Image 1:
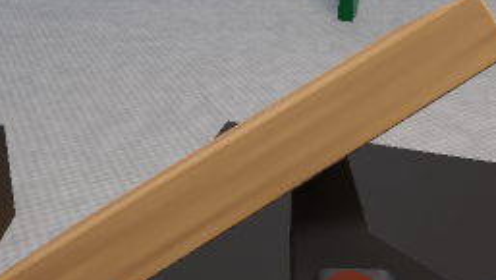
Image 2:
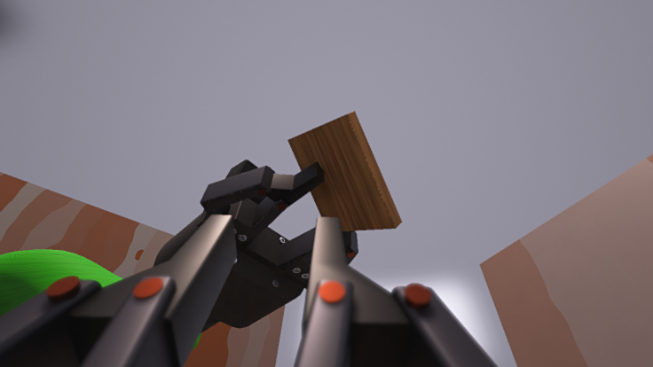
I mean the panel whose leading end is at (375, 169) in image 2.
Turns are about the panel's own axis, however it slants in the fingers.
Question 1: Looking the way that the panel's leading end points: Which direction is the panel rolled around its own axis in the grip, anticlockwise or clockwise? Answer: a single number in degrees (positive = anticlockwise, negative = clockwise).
31.9
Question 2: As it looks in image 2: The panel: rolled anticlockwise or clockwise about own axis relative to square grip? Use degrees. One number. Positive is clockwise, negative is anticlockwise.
31.9
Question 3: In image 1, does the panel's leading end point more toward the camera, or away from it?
away
